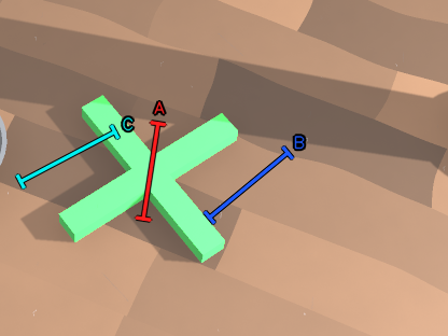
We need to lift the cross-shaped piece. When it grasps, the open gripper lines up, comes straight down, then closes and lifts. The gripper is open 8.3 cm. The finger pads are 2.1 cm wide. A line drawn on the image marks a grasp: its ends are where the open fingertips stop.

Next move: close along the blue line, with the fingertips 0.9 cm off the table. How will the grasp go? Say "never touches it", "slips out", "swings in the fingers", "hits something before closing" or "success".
hits something before closing
